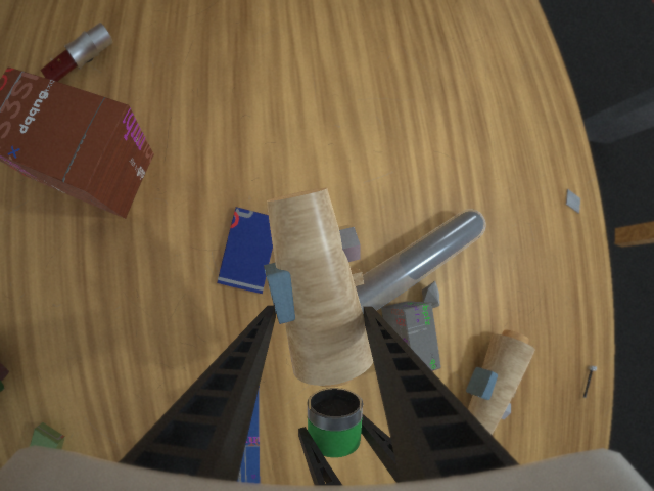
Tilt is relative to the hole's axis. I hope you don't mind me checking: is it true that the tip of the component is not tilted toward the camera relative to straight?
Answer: Yes
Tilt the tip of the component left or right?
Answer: Left
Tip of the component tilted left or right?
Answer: Right
